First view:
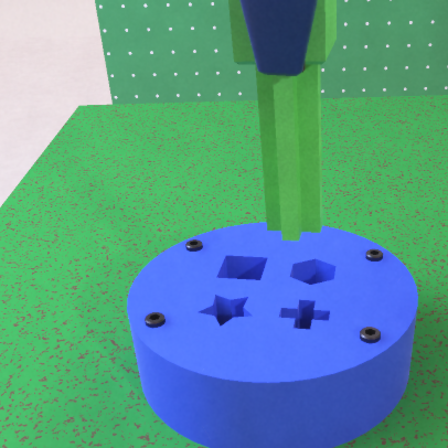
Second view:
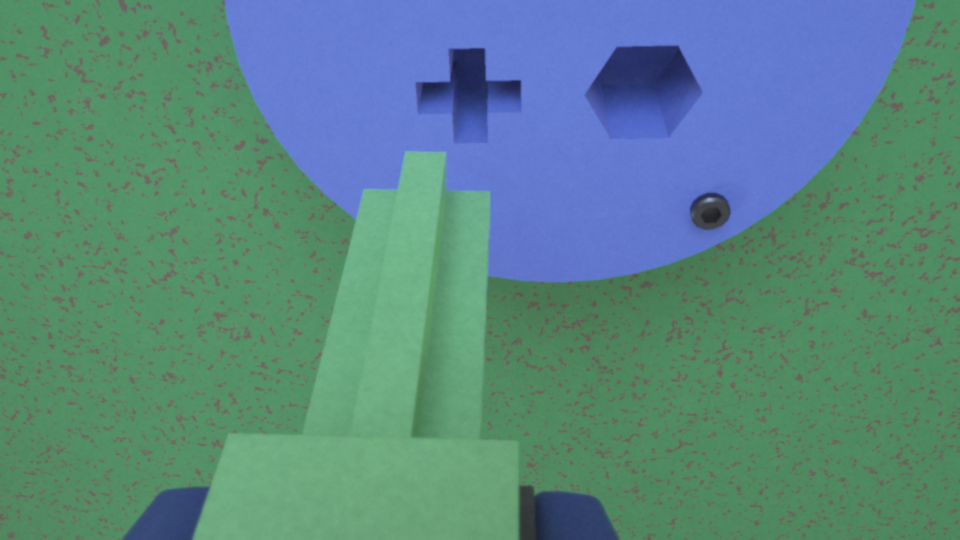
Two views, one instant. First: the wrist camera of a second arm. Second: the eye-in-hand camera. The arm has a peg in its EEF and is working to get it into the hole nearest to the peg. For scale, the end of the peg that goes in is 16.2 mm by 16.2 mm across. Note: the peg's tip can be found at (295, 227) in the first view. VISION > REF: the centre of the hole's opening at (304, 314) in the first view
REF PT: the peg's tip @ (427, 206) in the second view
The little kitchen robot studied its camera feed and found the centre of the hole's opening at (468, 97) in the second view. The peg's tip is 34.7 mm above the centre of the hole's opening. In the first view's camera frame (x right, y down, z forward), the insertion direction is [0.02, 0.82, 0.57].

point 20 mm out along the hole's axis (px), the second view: (464, 162)
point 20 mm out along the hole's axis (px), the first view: (304, 263)

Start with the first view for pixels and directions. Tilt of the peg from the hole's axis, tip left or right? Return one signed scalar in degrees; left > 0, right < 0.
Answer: -2

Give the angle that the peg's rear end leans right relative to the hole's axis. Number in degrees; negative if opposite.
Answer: -2
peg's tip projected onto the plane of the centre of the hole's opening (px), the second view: (442, 84)
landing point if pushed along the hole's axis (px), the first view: (296, 320)

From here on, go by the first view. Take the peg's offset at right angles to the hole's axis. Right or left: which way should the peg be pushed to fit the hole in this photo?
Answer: It should be pushed to the right.

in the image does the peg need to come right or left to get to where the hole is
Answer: right
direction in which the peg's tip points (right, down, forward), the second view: [0.03, -0.59, 0.81]
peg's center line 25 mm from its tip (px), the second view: (409, 331)

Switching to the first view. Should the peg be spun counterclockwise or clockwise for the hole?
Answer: Counterclockwise

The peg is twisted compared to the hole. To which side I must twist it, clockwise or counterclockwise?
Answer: Counterclockwise

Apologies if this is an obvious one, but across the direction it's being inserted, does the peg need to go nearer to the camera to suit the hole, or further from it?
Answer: further

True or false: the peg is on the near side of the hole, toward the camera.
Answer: True
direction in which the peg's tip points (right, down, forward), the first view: [0.05, 0.82, 0.57]

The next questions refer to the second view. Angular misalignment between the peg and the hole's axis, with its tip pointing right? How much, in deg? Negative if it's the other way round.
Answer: 1

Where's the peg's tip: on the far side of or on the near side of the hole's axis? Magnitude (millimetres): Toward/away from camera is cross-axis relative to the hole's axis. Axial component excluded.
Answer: 2 mm to the near side

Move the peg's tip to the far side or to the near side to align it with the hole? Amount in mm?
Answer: 2 mm to the far side
